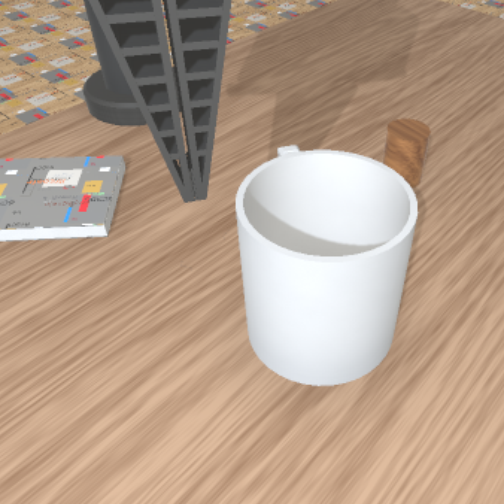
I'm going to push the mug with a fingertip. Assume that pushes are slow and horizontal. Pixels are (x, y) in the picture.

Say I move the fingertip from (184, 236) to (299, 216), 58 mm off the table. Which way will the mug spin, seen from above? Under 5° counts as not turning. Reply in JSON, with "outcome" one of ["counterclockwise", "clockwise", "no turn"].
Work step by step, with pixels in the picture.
In the picture, it goes mostly right.
The center of mass is at (319, 270). Projected to the push's height, it's at (321, 243).
The push's line passes above the center of mass.
Pushing right, above the center of mass, turns it clockwise.
Answer: {"outcome": "clockwise"}
